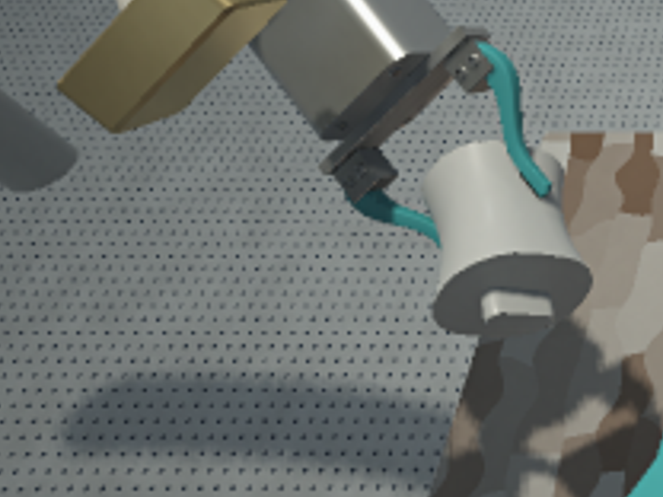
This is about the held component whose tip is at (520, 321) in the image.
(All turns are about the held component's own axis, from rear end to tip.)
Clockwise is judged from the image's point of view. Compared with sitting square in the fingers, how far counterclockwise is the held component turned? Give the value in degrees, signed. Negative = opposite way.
11
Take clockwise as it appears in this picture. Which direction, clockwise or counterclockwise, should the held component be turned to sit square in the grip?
clockwise
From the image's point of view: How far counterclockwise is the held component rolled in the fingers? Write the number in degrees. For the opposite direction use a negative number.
11
